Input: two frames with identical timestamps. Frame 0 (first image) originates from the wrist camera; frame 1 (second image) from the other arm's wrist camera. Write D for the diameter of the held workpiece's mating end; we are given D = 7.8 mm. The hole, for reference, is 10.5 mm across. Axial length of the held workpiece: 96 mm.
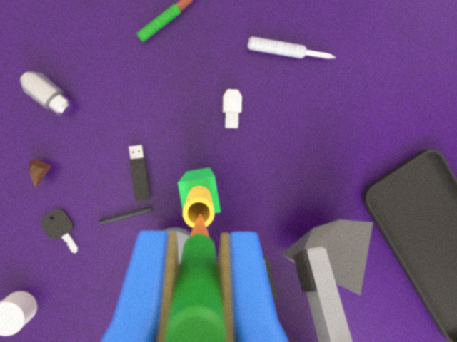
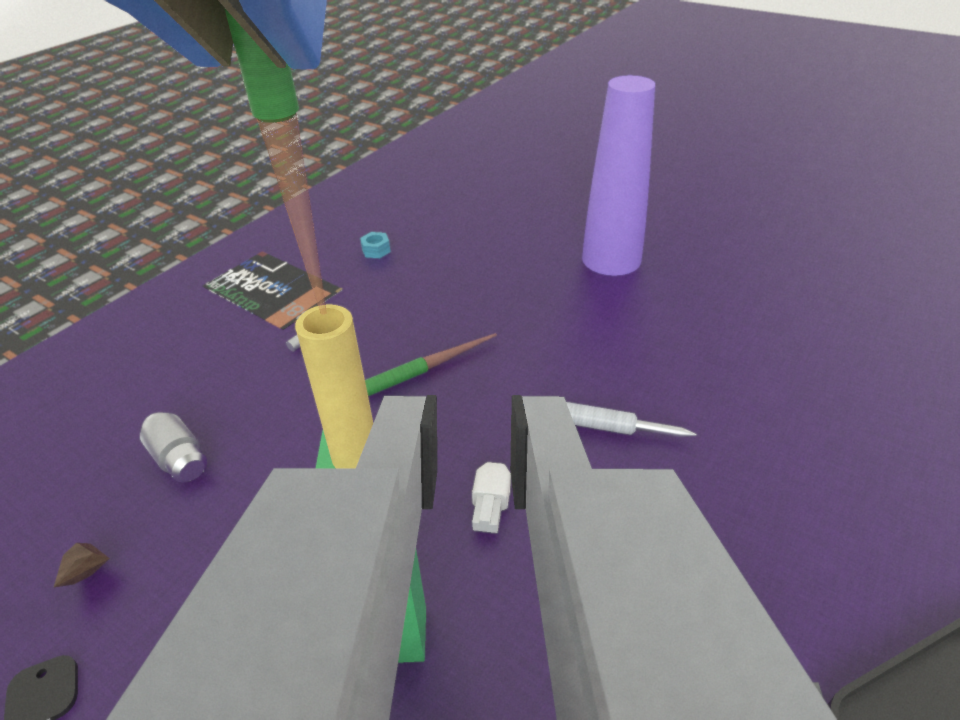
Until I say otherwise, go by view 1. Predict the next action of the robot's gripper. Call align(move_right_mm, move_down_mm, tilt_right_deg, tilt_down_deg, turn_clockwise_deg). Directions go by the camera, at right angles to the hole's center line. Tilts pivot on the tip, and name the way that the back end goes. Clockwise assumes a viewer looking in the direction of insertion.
align(-0.7, -0.4, 0, 0, 0)
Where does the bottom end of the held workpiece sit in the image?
(200, 215)
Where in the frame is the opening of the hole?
(198, 213)
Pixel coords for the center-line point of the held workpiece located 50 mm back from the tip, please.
(199, 248)
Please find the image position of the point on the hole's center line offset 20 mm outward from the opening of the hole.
(198, 222)
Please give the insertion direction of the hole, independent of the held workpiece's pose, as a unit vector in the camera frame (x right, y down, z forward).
[-0.08, -0.06, 0.99]
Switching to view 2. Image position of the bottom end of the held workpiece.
(323, 312)
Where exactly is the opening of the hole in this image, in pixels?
(323, 320)
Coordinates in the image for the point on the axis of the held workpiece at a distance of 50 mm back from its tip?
(276, 115)
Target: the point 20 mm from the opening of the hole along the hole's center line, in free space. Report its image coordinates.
(307, 253)
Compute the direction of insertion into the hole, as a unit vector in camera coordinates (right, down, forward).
[0.03, 0.75, 0.66]
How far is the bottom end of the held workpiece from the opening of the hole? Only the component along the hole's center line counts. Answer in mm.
2.9 mm
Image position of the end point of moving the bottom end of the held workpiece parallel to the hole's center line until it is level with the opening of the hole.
(325, 321)
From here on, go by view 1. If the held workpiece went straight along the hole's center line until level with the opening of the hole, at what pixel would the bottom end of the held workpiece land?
(200, 214)
